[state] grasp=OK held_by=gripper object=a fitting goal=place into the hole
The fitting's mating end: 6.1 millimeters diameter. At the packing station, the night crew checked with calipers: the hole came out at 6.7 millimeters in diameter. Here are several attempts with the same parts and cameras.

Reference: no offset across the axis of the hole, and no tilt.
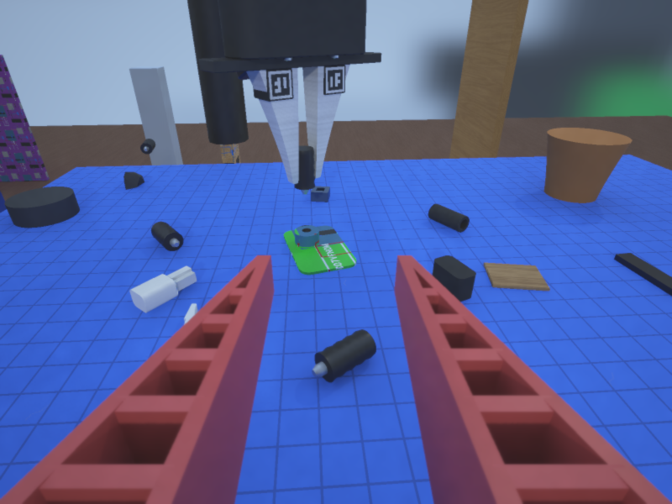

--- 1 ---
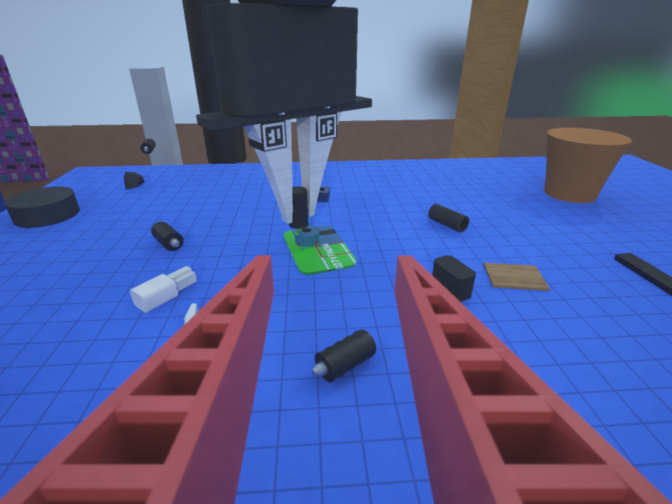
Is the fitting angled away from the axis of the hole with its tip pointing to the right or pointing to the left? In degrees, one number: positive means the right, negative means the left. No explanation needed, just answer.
0
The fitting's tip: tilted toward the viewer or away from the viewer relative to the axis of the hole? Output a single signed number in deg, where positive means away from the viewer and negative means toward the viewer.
0
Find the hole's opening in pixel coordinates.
(306, 230)
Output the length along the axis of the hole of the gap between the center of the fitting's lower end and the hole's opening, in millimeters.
0.9

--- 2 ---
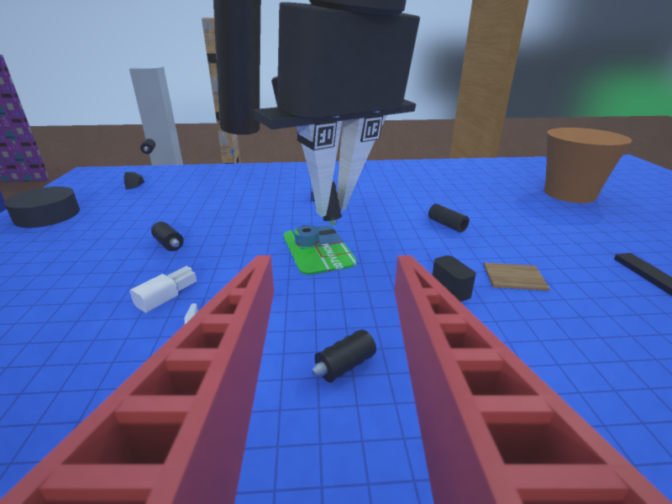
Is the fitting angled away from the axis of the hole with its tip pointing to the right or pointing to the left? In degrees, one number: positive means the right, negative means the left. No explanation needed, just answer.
11
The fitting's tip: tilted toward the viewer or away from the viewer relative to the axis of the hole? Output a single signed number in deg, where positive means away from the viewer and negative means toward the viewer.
-10
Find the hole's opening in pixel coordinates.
(306, 230)
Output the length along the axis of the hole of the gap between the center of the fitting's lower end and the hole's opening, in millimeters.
1.0

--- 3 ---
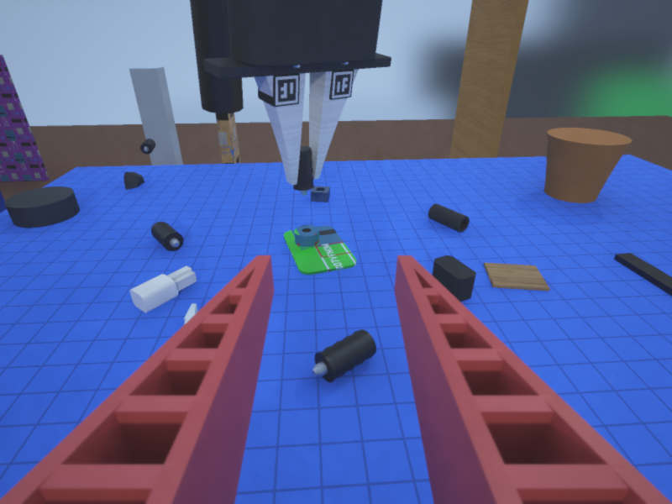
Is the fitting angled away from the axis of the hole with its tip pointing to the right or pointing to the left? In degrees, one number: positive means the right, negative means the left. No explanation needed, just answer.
2
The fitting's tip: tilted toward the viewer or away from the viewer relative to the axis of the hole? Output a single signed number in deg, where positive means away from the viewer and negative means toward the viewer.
-1
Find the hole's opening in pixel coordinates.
(306, 230)
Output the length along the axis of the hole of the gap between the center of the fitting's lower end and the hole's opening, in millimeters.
29.6

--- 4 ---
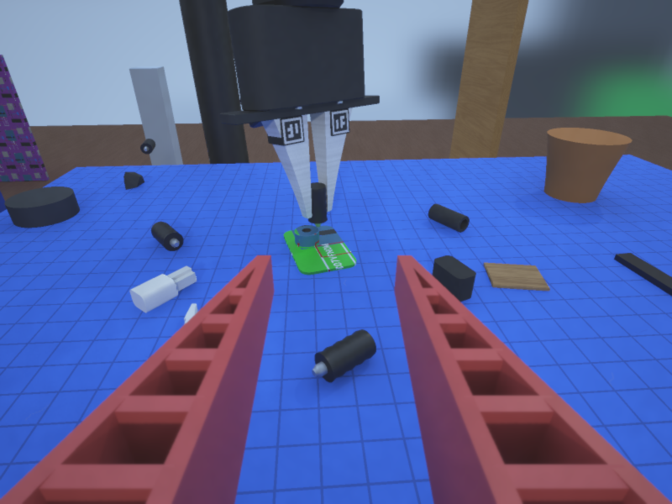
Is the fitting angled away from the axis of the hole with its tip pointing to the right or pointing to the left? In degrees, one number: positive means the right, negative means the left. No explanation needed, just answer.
1
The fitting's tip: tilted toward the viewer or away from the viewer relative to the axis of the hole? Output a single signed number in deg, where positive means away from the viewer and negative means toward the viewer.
1
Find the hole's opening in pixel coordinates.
(306, 230)
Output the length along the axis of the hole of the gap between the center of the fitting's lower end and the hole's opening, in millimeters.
0.2

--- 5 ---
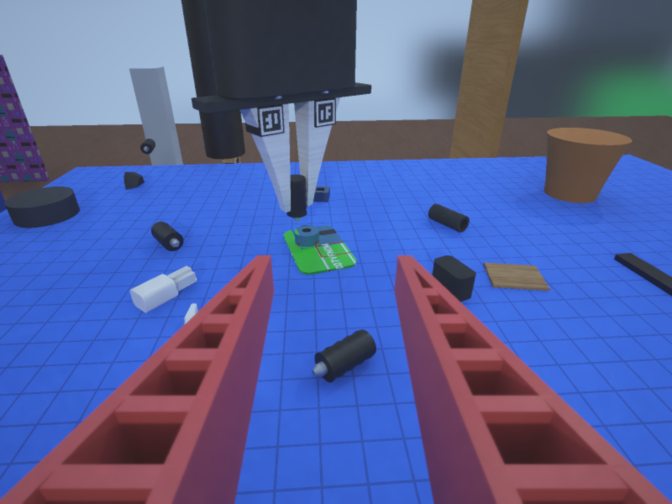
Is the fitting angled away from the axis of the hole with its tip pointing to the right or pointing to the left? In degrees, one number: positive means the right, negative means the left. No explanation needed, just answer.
-1
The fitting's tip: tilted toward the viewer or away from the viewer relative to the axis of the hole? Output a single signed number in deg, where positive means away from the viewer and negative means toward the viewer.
1
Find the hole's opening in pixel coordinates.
(306, 230)
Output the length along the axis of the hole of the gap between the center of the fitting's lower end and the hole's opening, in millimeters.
10.1

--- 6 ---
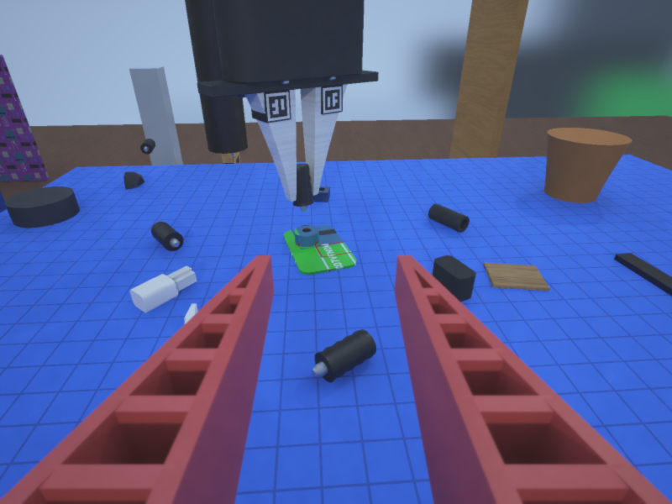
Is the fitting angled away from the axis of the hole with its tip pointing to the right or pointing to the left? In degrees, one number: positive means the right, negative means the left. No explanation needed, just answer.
4
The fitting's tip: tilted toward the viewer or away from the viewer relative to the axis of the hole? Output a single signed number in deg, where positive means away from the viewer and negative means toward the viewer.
-6
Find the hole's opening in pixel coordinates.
(306, 230)
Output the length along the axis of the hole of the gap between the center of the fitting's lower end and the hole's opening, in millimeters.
18.2

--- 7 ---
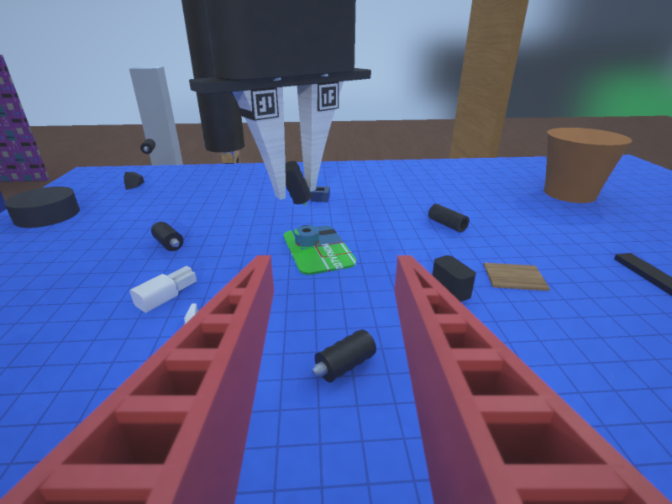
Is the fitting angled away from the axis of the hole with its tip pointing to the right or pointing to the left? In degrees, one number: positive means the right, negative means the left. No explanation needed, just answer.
19
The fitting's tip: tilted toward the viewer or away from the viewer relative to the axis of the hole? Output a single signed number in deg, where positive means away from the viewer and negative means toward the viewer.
10
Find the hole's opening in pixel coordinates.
(306, 230)
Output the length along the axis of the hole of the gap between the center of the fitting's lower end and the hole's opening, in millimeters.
20.2
